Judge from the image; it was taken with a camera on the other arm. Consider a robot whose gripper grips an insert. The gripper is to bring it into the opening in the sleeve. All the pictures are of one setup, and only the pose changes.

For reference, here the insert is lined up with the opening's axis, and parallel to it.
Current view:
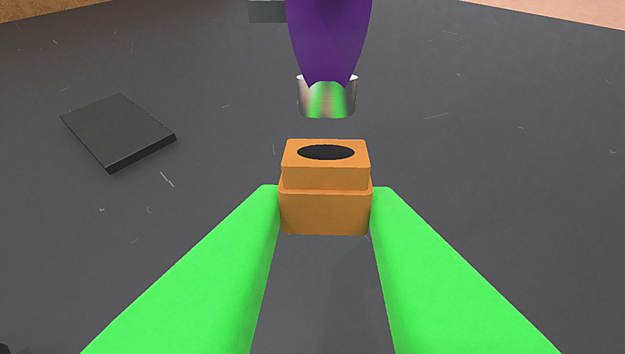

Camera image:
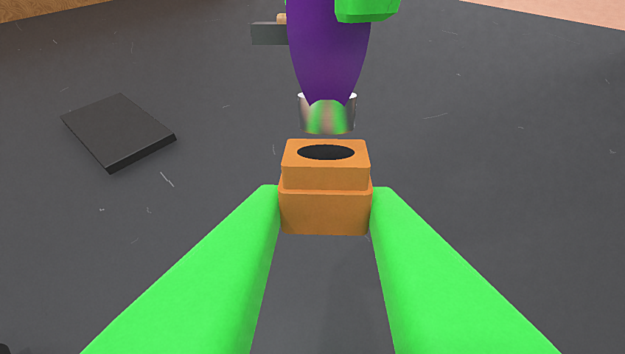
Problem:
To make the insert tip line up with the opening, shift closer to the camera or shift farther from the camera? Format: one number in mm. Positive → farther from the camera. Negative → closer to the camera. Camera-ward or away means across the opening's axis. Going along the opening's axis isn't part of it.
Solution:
0.0

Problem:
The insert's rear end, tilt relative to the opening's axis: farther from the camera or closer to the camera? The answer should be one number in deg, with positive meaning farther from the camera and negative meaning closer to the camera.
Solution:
0

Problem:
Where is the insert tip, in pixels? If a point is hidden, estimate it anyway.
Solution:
(326, 128)

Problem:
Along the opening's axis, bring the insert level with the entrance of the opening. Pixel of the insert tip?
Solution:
(326, 151)

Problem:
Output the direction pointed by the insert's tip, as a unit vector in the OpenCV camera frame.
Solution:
[0.01, 0.84, 0.54]

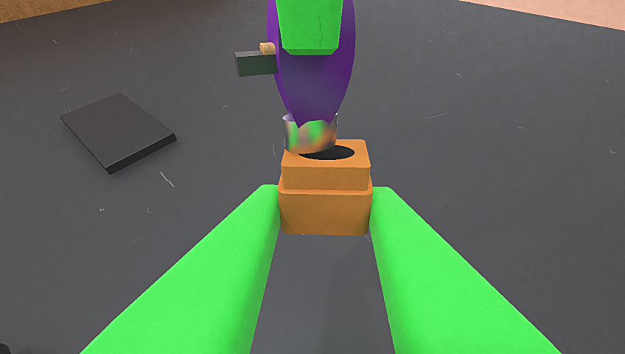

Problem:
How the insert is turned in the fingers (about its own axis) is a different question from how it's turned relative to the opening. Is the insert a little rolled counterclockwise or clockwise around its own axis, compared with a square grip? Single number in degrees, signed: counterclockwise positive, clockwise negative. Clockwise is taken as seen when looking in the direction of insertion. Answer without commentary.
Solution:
20

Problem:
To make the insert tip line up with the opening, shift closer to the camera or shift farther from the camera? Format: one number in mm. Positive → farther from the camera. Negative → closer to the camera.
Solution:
-0.5

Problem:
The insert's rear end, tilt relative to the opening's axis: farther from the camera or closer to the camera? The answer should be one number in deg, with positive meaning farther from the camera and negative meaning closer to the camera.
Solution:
0

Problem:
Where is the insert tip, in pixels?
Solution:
(310, 146)

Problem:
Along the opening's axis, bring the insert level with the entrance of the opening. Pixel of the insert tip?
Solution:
(311, 151)

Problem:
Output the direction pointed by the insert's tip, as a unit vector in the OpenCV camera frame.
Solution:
[0.01, 0.84, 0.54]

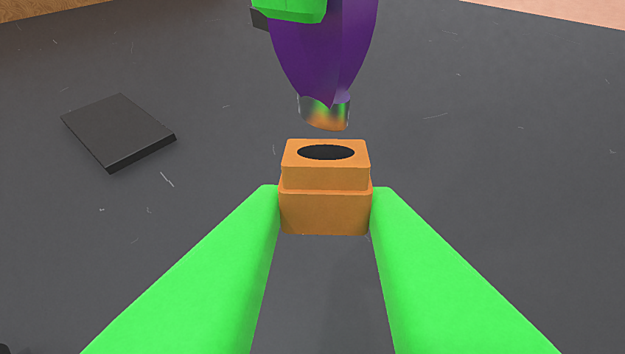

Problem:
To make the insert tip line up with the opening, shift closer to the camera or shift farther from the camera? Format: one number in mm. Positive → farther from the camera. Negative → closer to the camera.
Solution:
-1.3

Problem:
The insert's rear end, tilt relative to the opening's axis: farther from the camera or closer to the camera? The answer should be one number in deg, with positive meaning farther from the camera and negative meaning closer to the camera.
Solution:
-20

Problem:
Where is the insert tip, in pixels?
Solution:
(322, 118)

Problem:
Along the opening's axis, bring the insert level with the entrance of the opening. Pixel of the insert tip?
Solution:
(322, 149)

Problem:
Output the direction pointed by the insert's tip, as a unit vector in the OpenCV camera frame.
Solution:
[0.03, 0.61, 0.79]

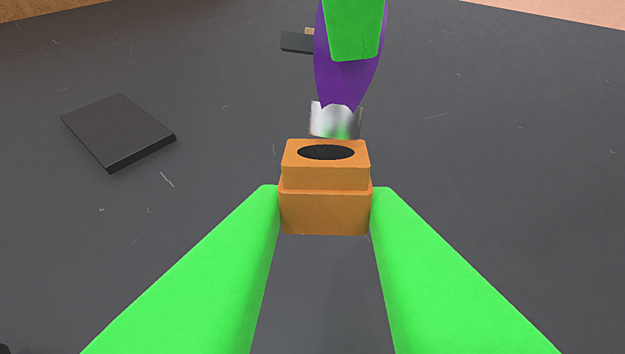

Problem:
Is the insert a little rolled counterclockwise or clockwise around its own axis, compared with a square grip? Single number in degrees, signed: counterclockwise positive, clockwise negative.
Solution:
-5

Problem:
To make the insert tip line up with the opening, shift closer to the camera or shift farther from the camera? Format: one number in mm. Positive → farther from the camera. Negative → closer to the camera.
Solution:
-3.8

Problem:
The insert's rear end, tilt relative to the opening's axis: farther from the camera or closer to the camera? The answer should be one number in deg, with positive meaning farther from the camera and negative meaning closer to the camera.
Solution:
18

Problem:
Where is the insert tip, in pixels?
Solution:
(333, 136)

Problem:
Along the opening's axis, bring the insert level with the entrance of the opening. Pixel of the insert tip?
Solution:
(332, 146)

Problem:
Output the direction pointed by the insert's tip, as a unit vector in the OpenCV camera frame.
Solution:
[-0.13, 0.96, 0.25]

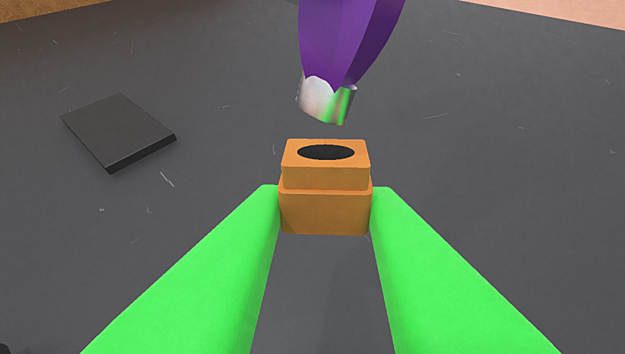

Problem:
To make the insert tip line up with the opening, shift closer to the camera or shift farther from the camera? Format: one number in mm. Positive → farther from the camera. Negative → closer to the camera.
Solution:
2.3

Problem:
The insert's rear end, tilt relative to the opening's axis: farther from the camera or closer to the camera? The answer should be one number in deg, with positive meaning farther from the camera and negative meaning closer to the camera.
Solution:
0

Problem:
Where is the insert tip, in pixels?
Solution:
(319, 113)

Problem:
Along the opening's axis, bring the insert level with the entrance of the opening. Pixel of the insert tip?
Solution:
(319, 155)

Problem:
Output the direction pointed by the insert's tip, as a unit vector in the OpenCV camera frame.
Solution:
[-0.25, 0.81, 0.53]

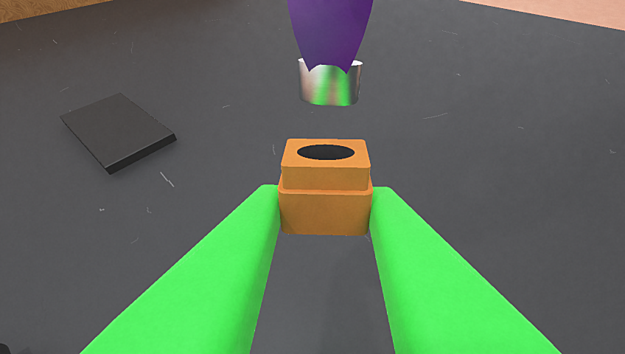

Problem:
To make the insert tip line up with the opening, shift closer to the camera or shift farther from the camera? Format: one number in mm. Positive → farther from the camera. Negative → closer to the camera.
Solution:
1.9

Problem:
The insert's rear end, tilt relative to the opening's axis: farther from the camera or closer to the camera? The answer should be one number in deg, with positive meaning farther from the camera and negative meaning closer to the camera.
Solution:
0

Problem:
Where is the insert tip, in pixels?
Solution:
(327, 100)

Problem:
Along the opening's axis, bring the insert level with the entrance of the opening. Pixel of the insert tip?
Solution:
(326, 155)

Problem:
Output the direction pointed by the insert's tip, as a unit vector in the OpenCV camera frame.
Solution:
[-0.02, 0.84, 0.54]

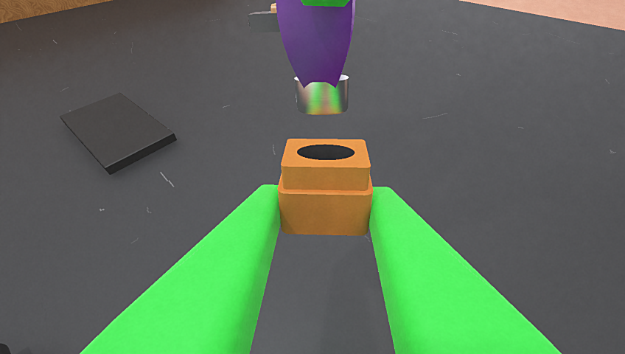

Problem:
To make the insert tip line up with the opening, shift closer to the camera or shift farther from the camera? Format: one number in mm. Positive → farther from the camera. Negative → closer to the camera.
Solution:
-9.2

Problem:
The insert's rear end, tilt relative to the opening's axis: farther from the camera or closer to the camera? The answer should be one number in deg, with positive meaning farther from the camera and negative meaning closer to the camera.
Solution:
-1

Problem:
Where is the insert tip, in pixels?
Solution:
(322, 109)

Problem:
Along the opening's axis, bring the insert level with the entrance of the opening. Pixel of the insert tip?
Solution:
(322, 138)

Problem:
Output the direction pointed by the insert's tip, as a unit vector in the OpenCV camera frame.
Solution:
[0.06, 0.83, 0.55]
